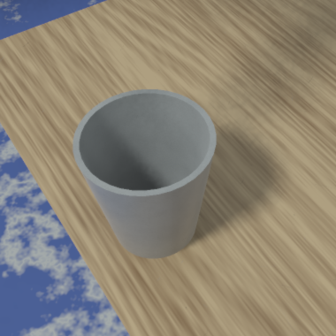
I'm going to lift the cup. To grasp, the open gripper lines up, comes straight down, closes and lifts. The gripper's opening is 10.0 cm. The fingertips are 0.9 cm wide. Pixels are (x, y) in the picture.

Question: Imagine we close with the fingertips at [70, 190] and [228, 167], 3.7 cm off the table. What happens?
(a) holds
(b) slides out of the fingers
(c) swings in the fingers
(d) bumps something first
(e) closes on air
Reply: a
